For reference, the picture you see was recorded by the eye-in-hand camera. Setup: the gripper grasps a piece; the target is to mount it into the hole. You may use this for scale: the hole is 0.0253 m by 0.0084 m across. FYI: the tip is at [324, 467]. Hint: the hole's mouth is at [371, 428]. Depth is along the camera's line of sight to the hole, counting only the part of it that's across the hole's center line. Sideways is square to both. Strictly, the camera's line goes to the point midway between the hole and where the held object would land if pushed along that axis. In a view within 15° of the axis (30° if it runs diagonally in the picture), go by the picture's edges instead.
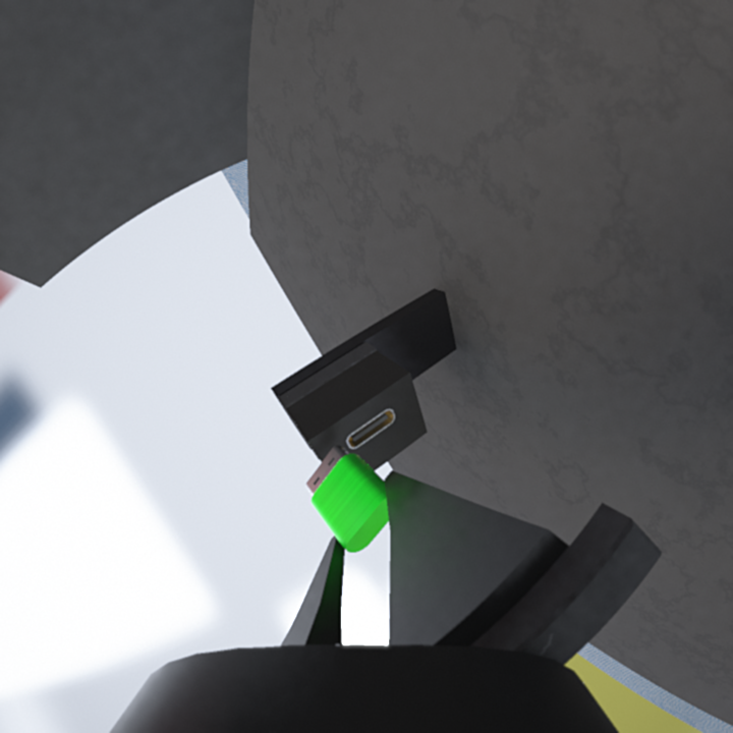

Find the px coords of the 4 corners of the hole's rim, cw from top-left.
[346, 438], [390, 408], [394, 419], [352, 449]
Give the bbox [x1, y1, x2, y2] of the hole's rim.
[346, 408, 394, 449]
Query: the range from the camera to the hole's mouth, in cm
15.9 cm
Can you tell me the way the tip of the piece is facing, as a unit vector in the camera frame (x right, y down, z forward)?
[-0.55, -0.37, 0.75]
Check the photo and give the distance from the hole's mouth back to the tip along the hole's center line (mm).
6.7 mm
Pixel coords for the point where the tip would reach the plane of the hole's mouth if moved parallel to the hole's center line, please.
[318, 458]
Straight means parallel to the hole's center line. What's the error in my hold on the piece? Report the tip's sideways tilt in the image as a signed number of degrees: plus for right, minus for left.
-3°
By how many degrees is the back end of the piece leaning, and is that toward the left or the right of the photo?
3°, toward the right.
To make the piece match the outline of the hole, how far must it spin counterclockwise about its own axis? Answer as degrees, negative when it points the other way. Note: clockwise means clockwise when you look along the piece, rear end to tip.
-23
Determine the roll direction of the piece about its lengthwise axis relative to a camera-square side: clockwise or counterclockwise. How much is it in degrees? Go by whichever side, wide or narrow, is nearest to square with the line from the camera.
Counterclockwise, 20 degrees
